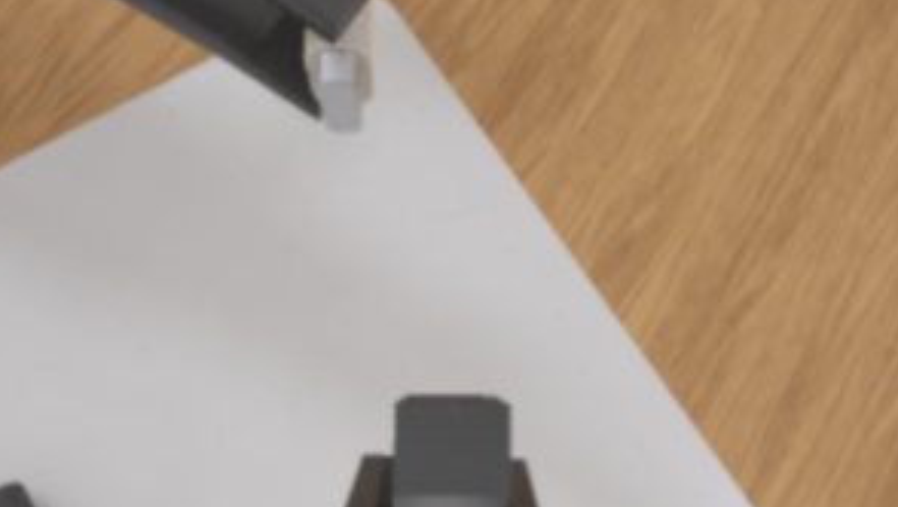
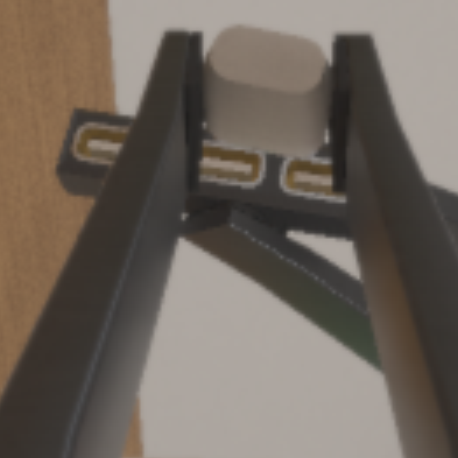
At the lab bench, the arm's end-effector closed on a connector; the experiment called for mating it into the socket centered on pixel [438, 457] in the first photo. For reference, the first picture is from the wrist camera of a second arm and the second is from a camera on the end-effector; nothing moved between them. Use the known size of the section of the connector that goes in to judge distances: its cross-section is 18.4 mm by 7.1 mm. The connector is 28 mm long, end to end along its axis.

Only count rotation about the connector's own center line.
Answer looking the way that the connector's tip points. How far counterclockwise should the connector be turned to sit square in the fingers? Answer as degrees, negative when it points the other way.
12

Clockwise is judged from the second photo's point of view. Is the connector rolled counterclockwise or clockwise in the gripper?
clockwise

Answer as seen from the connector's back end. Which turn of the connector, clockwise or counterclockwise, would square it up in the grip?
counterclockwise

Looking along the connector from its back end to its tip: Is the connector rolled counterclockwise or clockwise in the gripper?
clockwise
